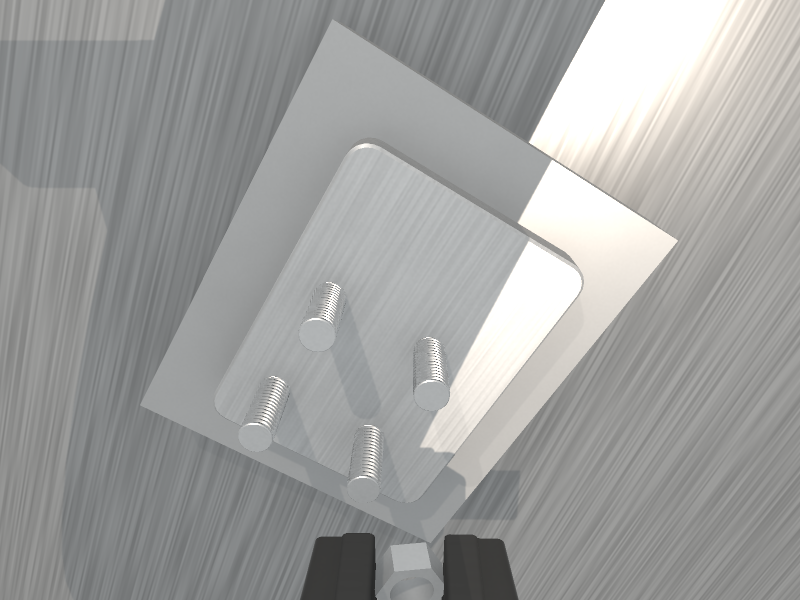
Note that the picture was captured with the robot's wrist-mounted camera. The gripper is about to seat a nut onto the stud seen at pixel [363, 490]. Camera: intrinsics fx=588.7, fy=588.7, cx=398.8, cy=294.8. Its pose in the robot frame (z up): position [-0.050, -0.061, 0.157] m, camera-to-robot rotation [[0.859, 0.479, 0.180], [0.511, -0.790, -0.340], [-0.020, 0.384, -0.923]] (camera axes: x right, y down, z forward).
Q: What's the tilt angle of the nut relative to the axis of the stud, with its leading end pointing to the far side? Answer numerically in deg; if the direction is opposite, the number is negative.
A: -1
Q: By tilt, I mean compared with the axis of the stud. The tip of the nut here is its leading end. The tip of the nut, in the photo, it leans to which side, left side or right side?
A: left
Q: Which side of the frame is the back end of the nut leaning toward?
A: Right
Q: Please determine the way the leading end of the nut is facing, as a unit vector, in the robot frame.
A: [-0.14, -0.05, -0.99]
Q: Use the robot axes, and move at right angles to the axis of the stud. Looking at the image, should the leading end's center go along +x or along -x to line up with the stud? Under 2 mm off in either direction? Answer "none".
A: -x
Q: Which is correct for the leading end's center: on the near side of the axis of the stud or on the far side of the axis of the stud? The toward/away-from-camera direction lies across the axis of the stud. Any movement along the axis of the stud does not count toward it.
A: far side
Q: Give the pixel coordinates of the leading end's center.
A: (407, 565)
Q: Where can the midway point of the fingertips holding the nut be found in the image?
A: (409, 574)
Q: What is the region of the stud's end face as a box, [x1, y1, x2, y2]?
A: [346, 477, 380, 503]
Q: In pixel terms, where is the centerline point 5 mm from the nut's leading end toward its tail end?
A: (410, 585)
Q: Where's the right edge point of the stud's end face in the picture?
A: (380, 491)
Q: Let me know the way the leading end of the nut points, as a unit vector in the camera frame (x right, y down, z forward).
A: [-0.13, -0.41, 0.90]
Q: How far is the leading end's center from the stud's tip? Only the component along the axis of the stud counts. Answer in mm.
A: 13.1 mm
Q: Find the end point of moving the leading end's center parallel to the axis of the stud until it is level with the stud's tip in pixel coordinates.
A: (407, 519)
